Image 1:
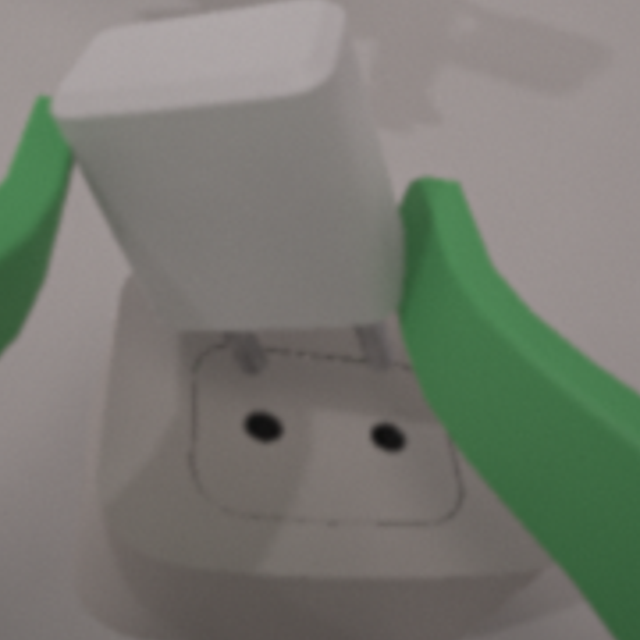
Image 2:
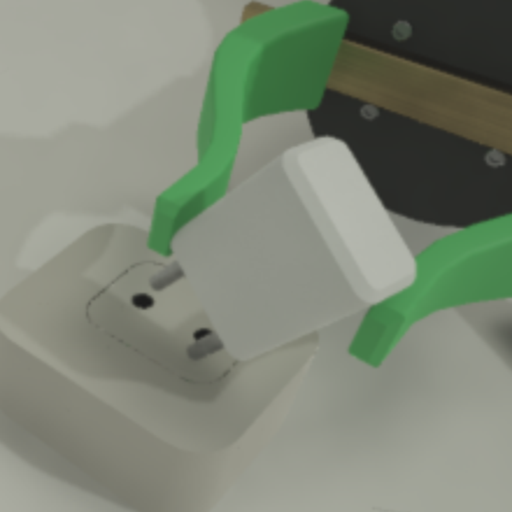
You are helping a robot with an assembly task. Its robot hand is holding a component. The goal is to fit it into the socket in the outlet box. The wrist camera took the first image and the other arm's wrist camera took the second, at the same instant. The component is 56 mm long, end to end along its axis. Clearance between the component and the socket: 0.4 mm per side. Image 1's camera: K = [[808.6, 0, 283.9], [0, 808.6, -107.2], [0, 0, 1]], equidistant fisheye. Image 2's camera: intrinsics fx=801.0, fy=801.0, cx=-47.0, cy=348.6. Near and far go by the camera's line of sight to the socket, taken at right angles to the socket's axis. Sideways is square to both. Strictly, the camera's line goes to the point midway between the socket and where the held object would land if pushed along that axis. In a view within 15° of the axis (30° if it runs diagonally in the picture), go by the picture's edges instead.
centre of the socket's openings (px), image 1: [327, 433]
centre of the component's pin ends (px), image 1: [317, 364]
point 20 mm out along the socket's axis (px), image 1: [375, 350]
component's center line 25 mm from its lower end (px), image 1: [269, 249]
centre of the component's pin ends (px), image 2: [174, 318]
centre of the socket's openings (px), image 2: [173, 318]
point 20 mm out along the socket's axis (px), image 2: [188, 259]
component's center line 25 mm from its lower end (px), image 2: [243, 278]
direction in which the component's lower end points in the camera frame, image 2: [-0.35, 0.31, 0.88]
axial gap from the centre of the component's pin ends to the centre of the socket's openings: 8 mm
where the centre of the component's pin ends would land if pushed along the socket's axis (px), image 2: [168, 339]
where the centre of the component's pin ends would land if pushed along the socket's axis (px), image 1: [301, 394]
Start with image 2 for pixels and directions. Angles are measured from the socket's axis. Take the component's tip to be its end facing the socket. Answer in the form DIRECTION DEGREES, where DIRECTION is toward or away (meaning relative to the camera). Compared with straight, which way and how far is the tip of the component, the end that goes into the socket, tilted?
away 14
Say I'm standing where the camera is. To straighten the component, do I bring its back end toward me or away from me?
Away
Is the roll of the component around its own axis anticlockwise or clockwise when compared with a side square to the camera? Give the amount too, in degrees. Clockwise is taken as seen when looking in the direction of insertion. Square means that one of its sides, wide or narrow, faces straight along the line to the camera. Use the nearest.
clockwise, 4°
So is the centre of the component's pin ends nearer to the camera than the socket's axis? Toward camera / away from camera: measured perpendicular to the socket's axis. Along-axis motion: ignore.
yes
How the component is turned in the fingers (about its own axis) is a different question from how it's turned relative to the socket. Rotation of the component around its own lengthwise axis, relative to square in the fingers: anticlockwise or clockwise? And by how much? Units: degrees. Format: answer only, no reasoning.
clockwise, 14°
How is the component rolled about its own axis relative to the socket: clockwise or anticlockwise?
clockwise
